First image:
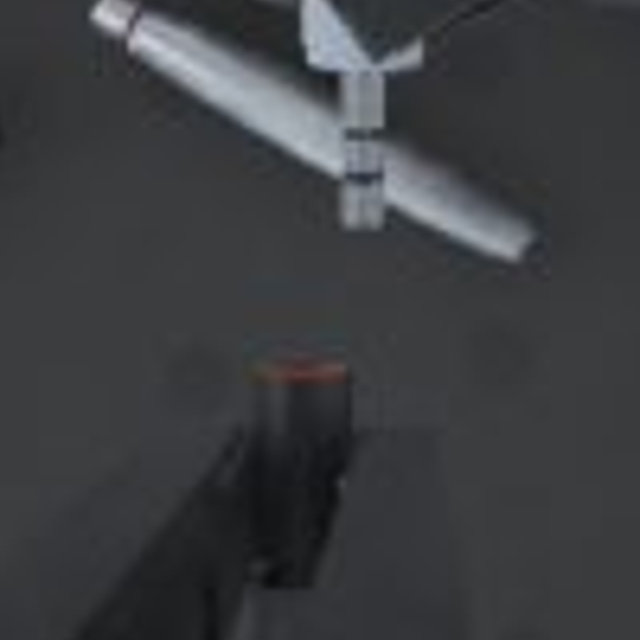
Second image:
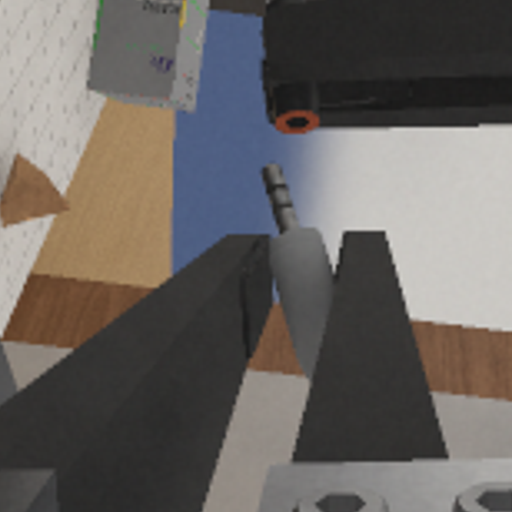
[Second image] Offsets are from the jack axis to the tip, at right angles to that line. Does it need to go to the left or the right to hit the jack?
right
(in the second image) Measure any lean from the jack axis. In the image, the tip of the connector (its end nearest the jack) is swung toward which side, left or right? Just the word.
left
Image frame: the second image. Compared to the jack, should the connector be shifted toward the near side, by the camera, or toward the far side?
Toward the far side, 4.9 mm.
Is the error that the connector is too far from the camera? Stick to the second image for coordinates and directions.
No
